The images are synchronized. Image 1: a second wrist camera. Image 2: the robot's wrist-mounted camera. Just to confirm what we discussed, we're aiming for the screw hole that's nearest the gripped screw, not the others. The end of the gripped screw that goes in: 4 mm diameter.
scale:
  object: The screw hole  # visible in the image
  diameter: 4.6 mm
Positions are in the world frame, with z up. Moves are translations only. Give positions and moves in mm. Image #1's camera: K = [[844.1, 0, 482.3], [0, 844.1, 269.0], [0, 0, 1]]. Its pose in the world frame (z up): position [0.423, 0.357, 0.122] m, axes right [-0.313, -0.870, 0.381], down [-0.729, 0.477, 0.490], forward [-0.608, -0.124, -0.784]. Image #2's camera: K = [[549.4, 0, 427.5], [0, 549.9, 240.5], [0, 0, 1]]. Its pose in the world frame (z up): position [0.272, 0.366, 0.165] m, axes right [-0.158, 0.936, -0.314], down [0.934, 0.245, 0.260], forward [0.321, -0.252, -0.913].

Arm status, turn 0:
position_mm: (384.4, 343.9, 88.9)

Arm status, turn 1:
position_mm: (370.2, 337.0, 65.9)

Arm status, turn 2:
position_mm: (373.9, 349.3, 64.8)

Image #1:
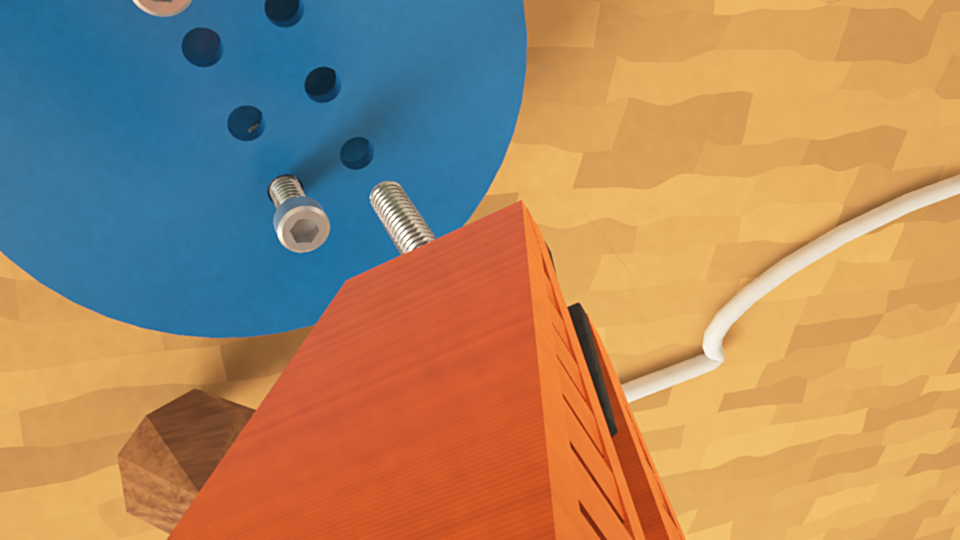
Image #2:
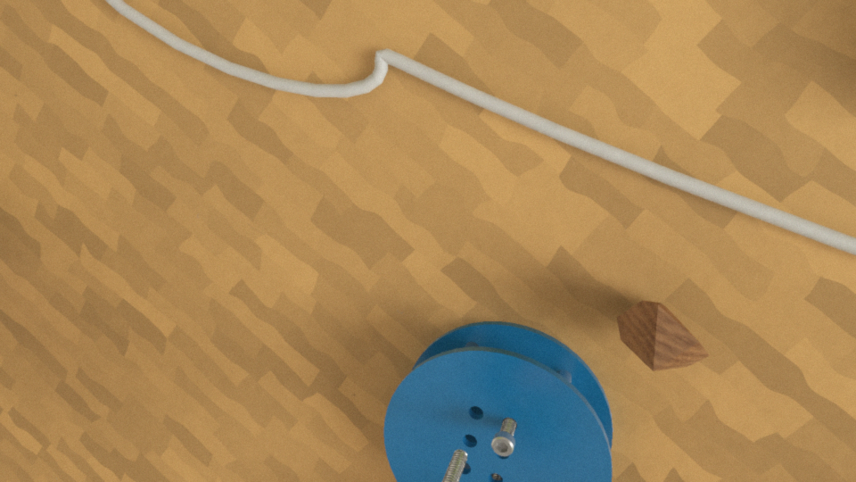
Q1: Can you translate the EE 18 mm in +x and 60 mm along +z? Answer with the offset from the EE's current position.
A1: (18.0, 0.0, 60.0)
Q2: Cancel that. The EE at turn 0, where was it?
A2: (384.4, 343.9, 88.9)
